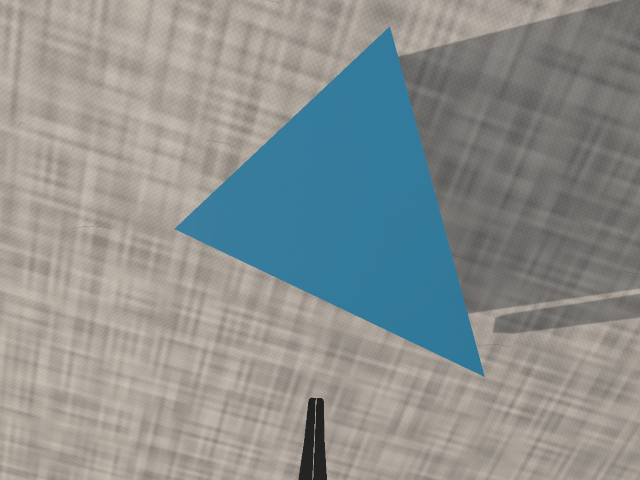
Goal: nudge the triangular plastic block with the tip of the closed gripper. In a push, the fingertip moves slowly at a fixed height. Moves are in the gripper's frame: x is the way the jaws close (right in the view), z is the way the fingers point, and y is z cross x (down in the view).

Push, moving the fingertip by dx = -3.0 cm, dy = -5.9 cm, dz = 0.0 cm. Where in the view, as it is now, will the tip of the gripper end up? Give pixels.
(209, 210)

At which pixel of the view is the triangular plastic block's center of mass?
(348, 211)

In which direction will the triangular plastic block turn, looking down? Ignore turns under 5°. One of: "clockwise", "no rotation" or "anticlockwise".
clockwise

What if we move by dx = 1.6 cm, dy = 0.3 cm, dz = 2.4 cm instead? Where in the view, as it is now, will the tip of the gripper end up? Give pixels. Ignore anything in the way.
(360, 369)

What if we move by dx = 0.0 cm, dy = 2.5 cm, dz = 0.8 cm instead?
(313, 452)

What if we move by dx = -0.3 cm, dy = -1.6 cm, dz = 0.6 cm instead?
(309, 347)

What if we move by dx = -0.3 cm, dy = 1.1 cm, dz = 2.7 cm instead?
(309, 380)

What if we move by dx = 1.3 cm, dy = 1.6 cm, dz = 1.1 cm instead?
(352, 425)
